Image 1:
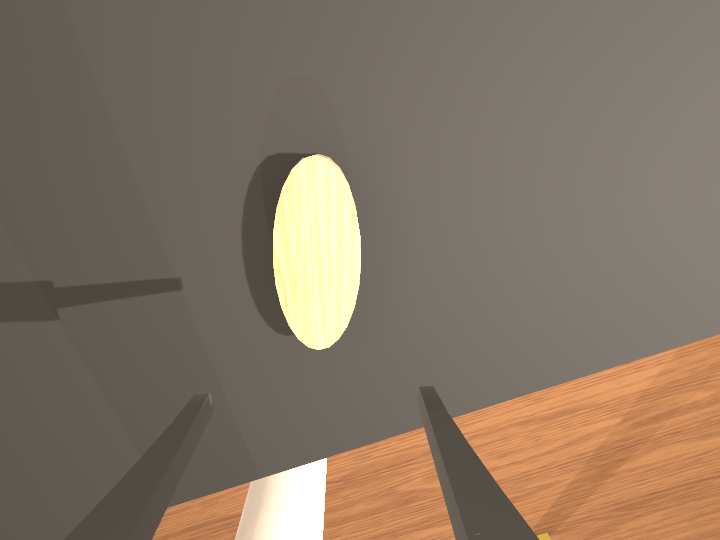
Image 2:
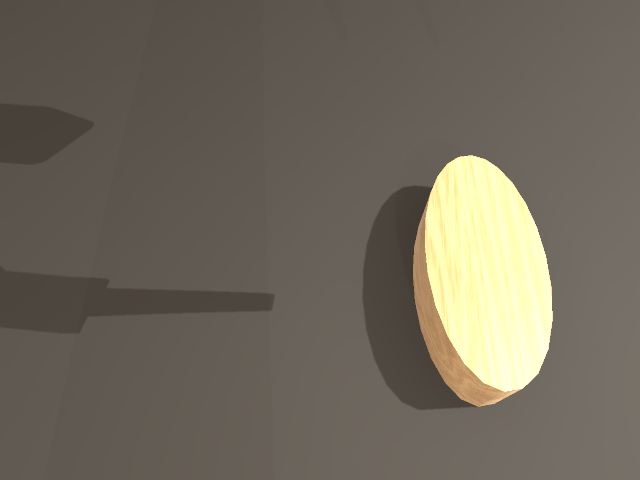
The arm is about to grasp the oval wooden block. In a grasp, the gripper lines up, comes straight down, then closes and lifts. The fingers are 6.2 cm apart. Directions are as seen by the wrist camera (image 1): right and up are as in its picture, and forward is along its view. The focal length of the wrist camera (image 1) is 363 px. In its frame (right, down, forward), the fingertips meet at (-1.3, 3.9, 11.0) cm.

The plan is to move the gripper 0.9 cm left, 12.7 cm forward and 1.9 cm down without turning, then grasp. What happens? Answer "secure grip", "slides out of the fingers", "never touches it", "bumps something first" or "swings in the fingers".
never touches it

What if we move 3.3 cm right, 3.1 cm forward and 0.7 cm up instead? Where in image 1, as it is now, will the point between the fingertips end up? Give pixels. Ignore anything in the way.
(411, 352)

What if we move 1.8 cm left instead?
(257, 397)
